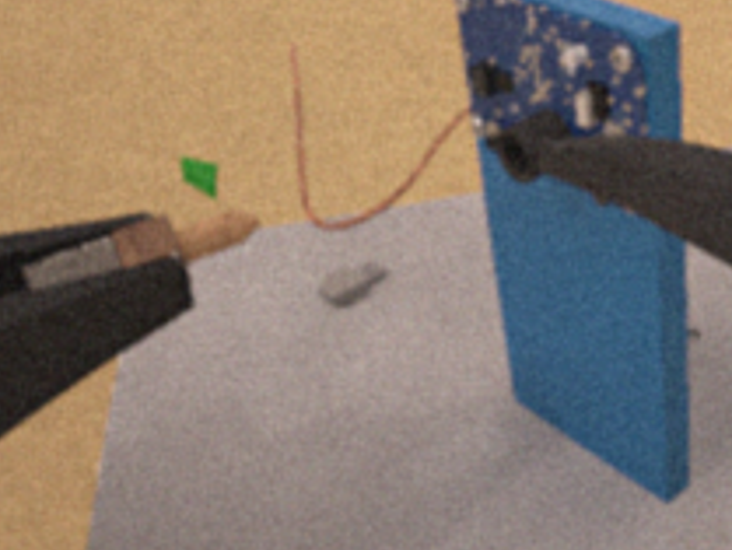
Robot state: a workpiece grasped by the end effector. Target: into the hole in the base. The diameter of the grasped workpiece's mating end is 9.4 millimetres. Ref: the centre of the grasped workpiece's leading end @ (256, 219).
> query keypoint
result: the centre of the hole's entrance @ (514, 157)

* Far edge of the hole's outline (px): (504, 161)
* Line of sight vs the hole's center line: 58°
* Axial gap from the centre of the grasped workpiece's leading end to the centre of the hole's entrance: 67.7 mm
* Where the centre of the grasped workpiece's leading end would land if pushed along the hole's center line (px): (451, 125)
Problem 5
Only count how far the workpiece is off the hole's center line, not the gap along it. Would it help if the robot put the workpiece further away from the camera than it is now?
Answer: No
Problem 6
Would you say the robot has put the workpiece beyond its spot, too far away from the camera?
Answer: Yes
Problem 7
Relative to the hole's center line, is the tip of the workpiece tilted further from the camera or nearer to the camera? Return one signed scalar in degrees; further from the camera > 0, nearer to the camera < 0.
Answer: -6
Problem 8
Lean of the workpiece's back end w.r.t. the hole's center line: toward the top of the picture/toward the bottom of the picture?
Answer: Up
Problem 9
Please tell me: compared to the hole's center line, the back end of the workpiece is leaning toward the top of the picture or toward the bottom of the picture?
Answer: Up
